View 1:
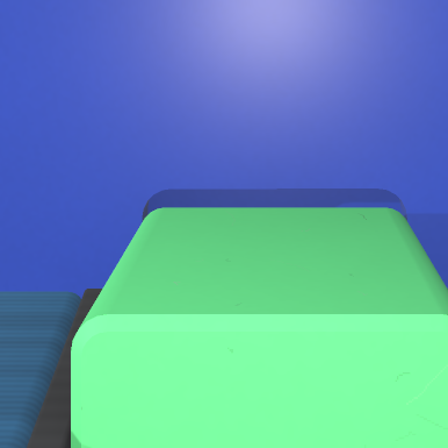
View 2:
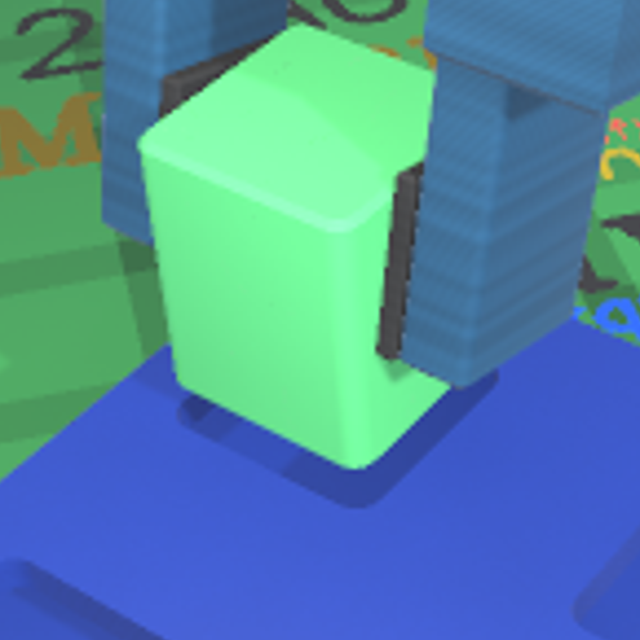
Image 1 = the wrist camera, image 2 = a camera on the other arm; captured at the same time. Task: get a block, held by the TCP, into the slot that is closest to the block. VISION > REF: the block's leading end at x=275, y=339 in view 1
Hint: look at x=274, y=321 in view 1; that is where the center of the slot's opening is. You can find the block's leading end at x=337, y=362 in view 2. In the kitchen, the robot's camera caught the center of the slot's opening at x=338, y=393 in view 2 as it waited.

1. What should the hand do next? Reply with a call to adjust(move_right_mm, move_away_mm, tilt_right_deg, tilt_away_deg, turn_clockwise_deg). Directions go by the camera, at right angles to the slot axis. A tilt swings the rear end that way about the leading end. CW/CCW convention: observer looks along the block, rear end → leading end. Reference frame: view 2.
adjust(-0.1, -0.2, 0, 0, 0)
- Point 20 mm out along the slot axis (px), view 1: x=276, y=407
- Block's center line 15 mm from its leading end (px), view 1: x=275, y=407
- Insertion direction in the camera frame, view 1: [-0.01, 0.00, 1.00]
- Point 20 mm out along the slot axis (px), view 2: x=326, y=251
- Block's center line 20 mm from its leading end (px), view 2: x=325, y=215
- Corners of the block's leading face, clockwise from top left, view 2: x=178, y=382, x=317, y=264, x=493, y=342, x=358, y=472
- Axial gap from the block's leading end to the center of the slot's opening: 4.5 mm
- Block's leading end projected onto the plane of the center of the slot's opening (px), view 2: x=339, y=392
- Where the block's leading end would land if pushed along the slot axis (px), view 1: x=274, y=323
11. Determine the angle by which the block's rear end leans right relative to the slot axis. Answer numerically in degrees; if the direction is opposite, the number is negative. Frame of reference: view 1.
0
